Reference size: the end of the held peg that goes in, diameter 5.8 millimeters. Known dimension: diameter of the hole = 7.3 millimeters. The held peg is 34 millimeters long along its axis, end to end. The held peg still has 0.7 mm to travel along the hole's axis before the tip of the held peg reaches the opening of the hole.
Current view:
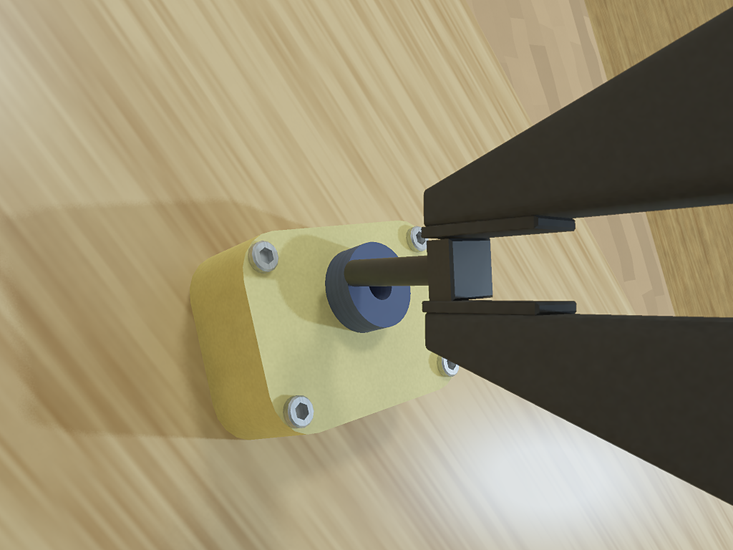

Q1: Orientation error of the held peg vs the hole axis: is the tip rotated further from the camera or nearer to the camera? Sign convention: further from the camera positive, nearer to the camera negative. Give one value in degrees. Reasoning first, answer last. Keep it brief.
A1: If it were straight, the held peg would be seen about 44° from end-on
It's seen about 38° from end-on
Its tail end leans 44 - 38 = 6° nearer to the camera, so its tip points further from the camera
Final answer: +6

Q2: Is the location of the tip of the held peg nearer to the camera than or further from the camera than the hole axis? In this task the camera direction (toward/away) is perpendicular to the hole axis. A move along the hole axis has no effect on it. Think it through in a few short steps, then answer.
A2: Tip at (353, 273), hole at (380, 284)
Gap along the axis ≈ 0.7 mm
Pushed straight in, it lands at (351, 273)
Its miss has a component of 24.4 px nearer to the camera
Scale that way ≈ 3.21 px/mm
Offset = 24.4 / 3.21 = 7.6 mm
Final answer: nearer

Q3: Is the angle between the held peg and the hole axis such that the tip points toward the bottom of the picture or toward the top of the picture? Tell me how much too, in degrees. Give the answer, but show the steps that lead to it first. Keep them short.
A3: Tip at (353, 273)
30 mm back along its center line: (455, 269)
If it were straight, that would be at (460, 237)
The difference has a component of 28.7 px toward the bottom of the picture
At about 5.42 px/mm, that's 28.7 / 5.42 = 5.3 mm
Its tail end leans asin(5.3 / 30) = 10° that way, so its tip points toward the top of the picture
Final answer: up, 10°

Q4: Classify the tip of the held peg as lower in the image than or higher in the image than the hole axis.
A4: higher

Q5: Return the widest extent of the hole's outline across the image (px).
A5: 32 px

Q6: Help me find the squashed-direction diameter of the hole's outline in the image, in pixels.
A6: 22 px

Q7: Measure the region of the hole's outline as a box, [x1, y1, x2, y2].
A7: [368, 268, 391, 300]

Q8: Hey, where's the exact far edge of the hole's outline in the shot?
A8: (390, 280)

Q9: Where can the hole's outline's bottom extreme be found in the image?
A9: (385, 299)

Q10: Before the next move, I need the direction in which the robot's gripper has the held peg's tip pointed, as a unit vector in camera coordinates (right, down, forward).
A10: [-0.64, 0.02, 0.77]

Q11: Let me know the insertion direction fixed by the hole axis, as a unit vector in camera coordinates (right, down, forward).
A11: [-0.68, 0.22, 0.70]

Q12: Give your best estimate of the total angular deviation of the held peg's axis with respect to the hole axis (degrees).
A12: 12°
